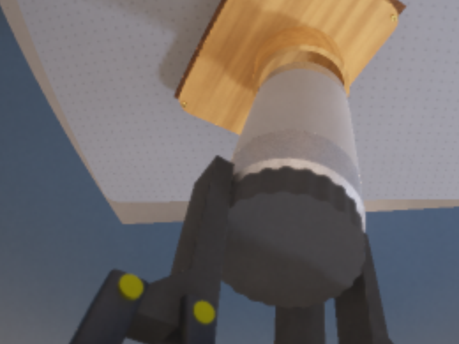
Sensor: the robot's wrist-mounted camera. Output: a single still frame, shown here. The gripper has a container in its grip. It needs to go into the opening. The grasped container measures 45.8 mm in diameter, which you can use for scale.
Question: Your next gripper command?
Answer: Tilt the container's rear end 4° right and 11° to the far side, pivoting on its leading end. Shift the container 5.7 mm to the far side. Then slide it straight in.
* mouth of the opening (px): [301, 89]
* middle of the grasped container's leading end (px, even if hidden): [302, 103]
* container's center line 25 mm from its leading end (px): [299, 124]
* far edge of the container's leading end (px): [304, 140]
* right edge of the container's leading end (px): [343, 102]
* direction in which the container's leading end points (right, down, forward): [0.05, -0.59, 0.81]
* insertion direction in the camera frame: [-0.03, -0.73, 0.68]
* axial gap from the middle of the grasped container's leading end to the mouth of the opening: 24.5 mm
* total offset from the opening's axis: 5.7 mm
